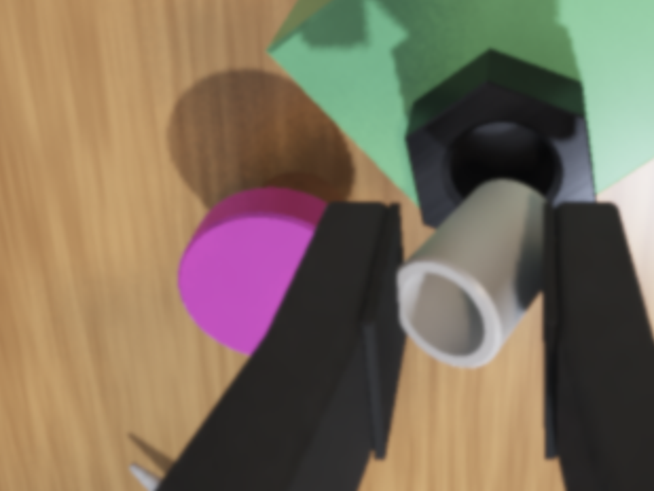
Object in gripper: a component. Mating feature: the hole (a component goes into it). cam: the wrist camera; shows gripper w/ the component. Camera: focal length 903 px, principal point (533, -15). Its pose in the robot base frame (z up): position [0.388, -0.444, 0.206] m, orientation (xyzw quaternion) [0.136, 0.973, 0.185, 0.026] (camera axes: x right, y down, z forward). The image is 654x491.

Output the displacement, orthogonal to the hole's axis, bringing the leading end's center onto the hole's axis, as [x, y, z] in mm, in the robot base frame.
[1.8, -2.5, 0.0]

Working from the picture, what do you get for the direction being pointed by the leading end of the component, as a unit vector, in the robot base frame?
[-0.43, 0.14, -0.89]

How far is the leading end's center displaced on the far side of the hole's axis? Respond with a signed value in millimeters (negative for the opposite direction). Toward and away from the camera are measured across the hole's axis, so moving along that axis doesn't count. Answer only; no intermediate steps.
1.8

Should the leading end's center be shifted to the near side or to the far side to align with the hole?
near side

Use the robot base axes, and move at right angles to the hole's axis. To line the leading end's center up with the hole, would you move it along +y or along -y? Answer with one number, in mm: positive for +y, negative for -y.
-2.5

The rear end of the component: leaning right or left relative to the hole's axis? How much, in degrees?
left, 27 degrees

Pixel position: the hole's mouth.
(502, 173)

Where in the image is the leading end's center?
(515, 230)

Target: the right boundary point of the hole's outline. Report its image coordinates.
(556, 175)

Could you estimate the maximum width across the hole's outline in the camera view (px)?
107 px

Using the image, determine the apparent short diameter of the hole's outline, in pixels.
91 px

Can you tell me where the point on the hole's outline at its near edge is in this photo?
(504, 126)

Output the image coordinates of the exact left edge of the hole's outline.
(448, 171)

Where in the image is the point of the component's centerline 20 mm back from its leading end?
(445, 311)

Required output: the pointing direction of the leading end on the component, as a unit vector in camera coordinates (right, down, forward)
[0.45, -0.31, 0.84]

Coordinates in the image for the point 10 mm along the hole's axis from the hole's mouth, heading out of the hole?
(500, 210)

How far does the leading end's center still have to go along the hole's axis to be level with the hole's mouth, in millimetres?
12.5 mm

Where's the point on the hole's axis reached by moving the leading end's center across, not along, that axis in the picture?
(499, 220)

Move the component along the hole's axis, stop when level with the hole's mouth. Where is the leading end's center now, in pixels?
(517, 183)

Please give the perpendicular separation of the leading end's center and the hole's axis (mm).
3.1 mm
